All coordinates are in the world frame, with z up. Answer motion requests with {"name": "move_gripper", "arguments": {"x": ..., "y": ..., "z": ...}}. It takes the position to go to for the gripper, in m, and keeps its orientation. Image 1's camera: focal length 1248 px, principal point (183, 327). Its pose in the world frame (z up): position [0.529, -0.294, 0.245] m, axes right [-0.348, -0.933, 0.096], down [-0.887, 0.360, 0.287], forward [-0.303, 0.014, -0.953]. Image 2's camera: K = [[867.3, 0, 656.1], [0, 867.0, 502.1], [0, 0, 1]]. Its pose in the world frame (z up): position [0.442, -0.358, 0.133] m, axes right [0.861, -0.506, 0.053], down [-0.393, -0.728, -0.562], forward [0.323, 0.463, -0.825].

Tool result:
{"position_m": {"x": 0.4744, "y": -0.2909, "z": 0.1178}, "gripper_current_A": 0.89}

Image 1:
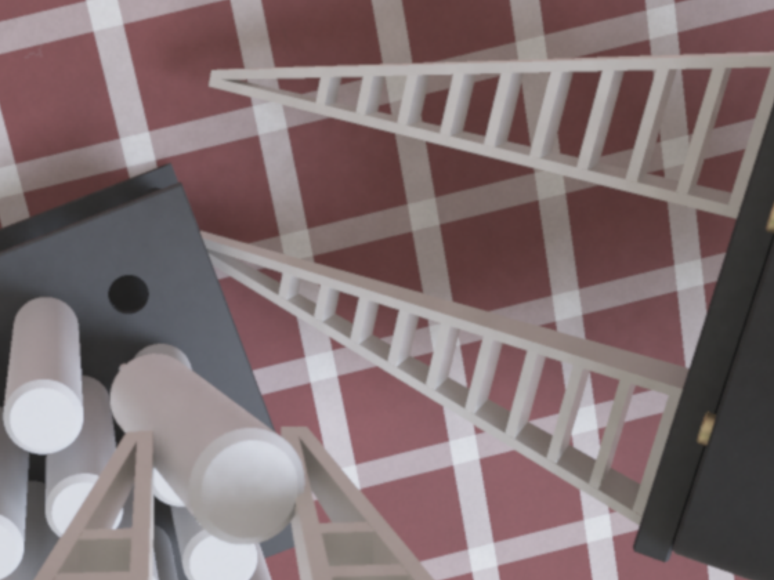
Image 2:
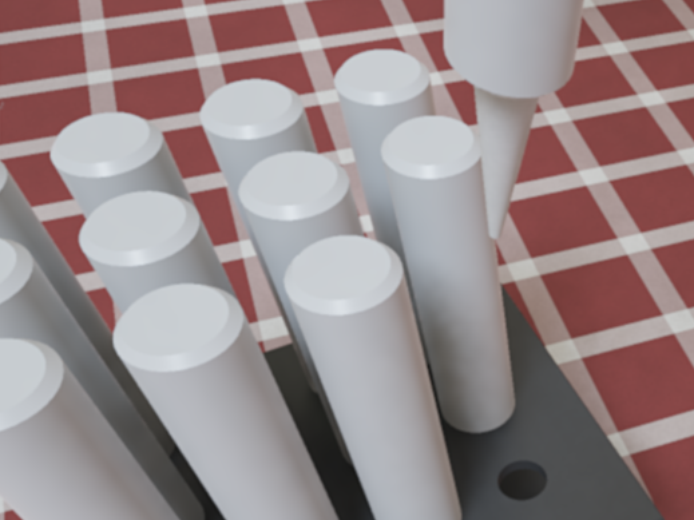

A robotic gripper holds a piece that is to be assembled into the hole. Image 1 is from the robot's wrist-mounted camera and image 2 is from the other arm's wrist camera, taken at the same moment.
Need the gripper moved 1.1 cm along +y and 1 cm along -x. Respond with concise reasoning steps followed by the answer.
Now at {"x": 0.4744, "y": -0.2909, "z": 0.1178}
Move by {"x": -0.0100, "y": 0.0110, "z": 0.0000}
x: 0.4744 - 0.0100 = 0.4644
y: -0.2909 + 0.0110 = -0.2799
z: 0.1178 + 0.0000 = 0.1178
=> {"name": "move_gripper", "arguments": {"x": 0.4644, "y": -0.2799, "z": 0.1178}}
